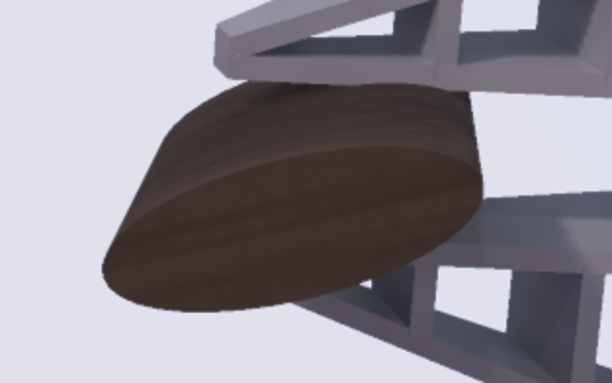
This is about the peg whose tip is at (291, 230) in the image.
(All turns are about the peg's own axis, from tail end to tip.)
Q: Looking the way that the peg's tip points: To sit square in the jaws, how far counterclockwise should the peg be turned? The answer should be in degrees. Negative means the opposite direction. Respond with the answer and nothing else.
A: 18
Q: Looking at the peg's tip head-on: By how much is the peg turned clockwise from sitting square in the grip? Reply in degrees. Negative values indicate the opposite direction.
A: -18
